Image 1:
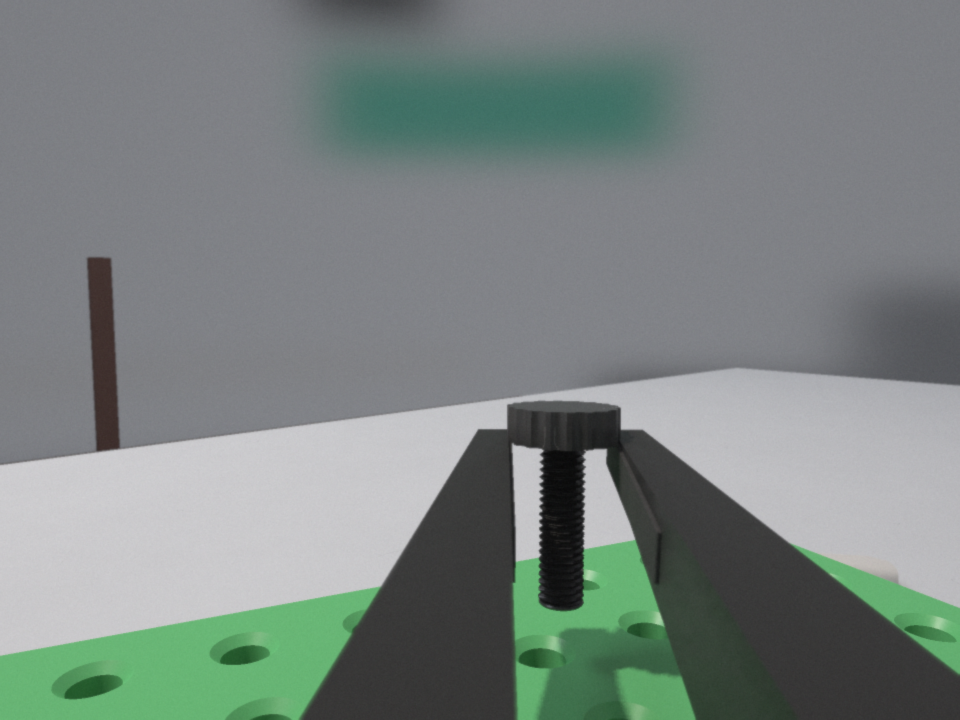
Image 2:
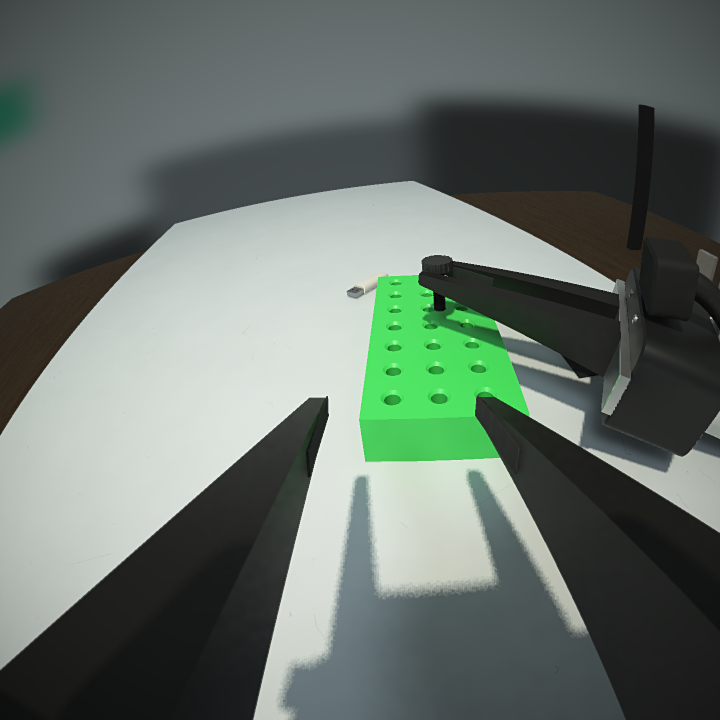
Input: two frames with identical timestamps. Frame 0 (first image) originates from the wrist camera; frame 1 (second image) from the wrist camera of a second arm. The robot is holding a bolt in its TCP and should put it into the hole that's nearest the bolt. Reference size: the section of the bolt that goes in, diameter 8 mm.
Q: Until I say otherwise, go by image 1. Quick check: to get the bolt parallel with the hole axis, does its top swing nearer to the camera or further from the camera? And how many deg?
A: 3° nearer

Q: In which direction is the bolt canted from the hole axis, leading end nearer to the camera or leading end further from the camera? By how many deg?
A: 3° nearer

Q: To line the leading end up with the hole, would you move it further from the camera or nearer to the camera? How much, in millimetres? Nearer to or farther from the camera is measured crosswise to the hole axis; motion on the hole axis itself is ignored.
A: 5 mm further

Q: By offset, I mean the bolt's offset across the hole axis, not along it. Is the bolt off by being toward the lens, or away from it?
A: Toward the lens, 5 mm.
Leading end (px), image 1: (560, 602)
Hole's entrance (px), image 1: (542, 650)
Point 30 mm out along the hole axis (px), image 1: (543, 488)
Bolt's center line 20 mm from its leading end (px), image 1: (562, 487)
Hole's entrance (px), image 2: (431, 324)
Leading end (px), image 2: (439, 309)
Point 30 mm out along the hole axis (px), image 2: (430, 283)
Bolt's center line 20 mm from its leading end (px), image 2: (438, 280)
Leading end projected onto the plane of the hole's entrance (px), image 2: (439, 324)
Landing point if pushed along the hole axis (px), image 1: (560, 666)

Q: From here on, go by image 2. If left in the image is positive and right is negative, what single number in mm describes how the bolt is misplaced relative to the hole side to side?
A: -6 mm
